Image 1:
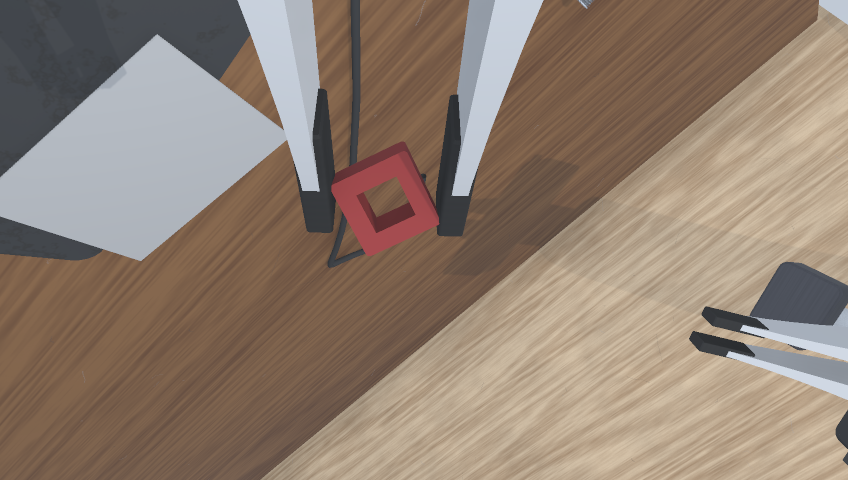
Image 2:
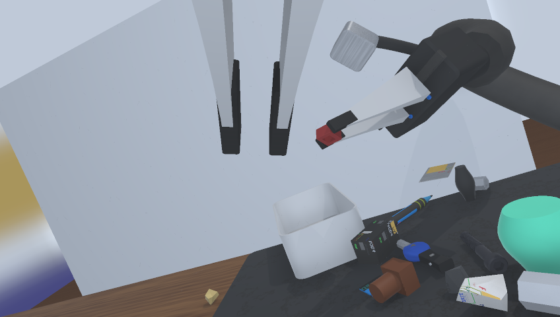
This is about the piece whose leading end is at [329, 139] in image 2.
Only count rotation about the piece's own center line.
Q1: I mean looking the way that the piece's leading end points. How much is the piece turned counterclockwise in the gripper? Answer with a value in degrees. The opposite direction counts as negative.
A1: 28
